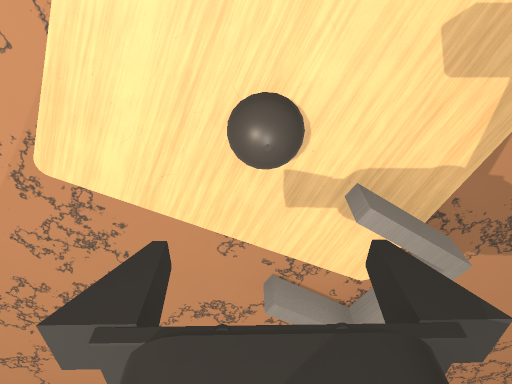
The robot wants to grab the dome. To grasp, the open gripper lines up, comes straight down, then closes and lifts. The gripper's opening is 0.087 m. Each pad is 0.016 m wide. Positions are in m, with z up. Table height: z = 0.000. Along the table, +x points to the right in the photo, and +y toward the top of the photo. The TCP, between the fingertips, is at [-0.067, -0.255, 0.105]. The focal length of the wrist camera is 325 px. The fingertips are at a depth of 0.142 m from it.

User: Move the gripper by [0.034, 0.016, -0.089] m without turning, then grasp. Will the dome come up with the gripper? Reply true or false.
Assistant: false

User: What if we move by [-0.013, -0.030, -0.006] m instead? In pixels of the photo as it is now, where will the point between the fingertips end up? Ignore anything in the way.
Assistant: [241, 289]

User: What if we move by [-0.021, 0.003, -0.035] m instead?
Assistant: [224, 202]
